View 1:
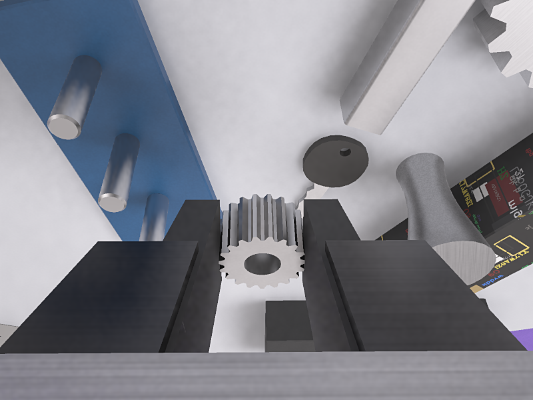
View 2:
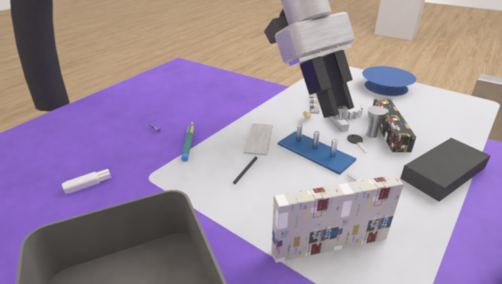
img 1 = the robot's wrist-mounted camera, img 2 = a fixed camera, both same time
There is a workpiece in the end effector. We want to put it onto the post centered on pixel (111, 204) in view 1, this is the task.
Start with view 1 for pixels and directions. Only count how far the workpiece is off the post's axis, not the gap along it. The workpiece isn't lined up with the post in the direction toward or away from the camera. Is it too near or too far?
Too near
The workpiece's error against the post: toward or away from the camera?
Toward
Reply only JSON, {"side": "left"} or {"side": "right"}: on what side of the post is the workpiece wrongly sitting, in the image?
{"side": "right"}
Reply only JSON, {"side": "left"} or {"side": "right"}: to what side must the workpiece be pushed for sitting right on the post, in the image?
{"side": "left"}
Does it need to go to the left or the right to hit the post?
left
